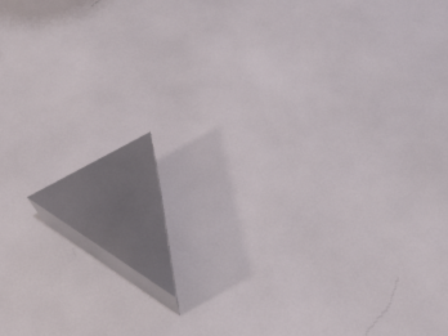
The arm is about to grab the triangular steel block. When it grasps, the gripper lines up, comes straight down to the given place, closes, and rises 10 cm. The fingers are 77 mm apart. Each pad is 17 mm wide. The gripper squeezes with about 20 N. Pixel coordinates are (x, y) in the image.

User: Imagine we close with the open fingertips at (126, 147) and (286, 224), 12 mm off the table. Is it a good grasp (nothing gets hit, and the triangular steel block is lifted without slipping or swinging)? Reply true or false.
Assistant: false
